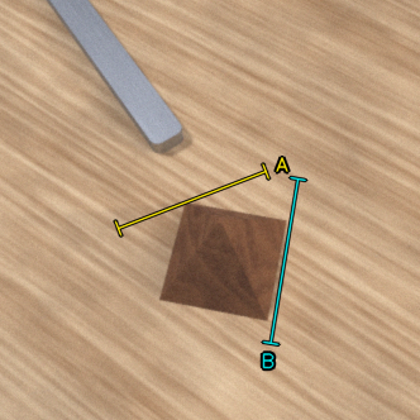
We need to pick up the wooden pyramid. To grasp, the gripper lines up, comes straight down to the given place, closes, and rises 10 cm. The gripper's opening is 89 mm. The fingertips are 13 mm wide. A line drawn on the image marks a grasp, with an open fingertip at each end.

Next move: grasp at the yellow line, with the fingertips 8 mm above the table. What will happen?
It slips out of the fingers as they lift.
